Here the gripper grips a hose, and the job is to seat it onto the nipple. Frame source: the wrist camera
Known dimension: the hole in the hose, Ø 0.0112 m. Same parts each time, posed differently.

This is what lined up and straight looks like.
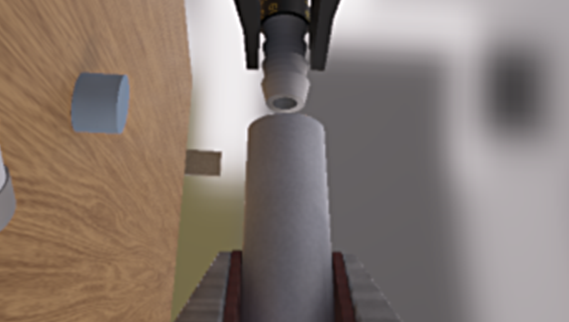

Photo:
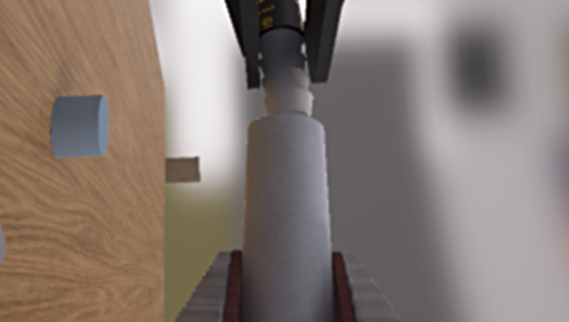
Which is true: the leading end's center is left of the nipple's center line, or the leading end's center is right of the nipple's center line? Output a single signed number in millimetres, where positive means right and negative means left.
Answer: -1

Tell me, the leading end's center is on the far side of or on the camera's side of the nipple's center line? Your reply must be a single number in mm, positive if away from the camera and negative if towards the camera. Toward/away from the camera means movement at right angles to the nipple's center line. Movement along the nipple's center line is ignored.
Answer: -1

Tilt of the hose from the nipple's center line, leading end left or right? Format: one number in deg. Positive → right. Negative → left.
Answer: 6.3
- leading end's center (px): [285, 130]

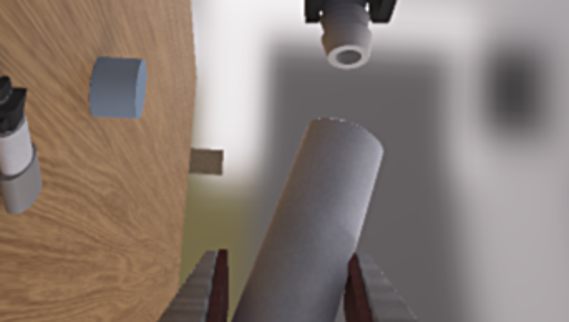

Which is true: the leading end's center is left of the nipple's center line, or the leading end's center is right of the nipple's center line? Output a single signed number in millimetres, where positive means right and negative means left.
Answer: -2

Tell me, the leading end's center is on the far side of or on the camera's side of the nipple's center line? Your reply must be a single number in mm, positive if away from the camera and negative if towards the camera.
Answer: 10

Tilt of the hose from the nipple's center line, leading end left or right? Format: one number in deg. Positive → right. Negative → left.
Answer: 21.1
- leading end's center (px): [344, 139]

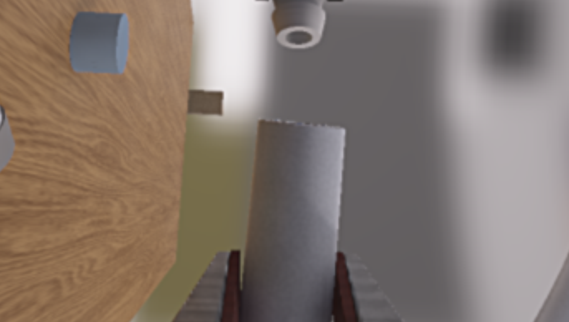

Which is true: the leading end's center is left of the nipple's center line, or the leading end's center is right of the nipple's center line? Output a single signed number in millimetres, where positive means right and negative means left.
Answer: 0

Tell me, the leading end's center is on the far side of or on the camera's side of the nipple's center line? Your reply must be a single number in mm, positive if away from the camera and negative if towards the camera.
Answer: 4

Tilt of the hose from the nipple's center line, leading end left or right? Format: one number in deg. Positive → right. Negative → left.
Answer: 6.3
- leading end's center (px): [301, 123]

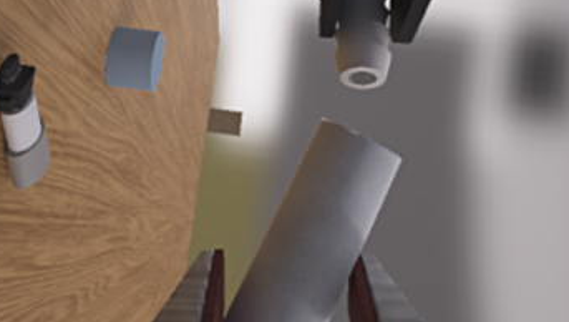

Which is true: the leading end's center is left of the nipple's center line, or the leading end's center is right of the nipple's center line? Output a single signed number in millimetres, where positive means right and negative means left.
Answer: 0

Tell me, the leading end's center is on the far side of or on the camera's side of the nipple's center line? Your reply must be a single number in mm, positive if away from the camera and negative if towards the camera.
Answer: 4

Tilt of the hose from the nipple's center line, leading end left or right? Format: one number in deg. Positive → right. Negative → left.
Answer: 25.1
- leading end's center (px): [360, 138]

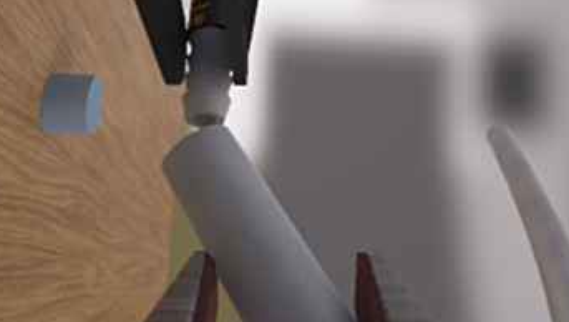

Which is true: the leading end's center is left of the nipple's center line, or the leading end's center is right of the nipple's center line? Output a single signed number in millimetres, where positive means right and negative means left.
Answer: -1

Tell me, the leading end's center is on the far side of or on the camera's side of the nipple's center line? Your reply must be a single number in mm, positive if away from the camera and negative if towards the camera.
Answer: 1

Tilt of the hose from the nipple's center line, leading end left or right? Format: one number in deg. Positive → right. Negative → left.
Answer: -33.1
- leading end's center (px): [196, 149]

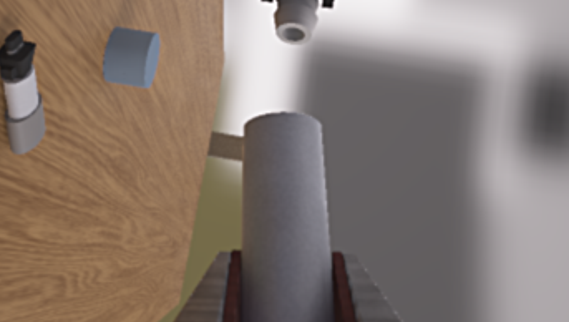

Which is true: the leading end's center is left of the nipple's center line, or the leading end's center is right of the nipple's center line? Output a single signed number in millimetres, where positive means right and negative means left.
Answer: 0

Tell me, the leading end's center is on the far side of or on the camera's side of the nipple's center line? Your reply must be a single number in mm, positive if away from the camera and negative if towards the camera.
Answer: 0

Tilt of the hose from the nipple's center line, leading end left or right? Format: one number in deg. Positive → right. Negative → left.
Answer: -8.3
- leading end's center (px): [281, 126]

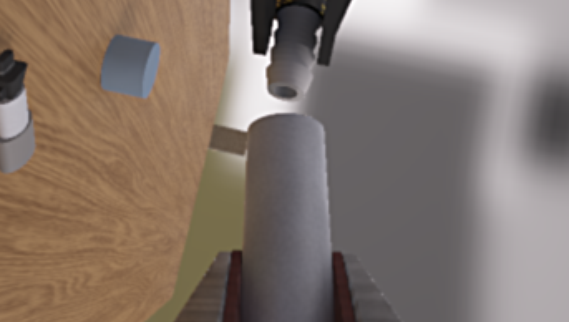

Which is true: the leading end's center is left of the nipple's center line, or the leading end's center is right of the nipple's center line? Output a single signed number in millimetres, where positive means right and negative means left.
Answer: 1

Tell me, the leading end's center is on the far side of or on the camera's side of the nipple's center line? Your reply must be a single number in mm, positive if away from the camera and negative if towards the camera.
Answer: -1

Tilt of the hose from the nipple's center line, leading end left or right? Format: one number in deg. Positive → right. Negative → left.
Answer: -9.5
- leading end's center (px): [285, 130]
